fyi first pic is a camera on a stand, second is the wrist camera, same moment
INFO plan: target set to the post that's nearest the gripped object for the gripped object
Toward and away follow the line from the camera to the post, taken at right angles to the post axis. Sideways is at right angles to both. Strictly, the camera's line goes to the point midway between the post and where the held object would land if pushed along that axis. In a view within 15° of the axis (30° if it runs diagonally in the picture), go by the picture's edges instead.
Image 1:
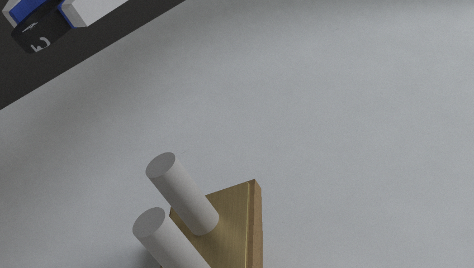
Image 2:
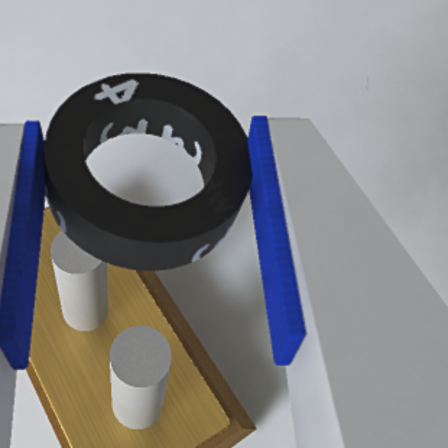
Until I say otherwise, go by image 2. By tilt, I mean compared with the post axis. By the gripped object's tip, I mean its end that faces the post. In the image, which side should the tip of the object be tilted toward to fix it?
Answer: Right
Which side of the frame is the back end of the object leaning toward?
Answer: Right
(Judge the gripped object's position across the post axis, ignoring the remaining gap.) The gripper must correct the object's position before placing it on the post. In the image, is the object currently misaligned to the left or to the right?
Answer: To the left
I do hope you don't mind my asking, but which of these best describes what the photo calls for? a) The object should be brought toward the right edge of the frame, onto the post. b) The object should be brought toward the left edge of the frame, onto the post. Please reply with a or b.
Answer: a
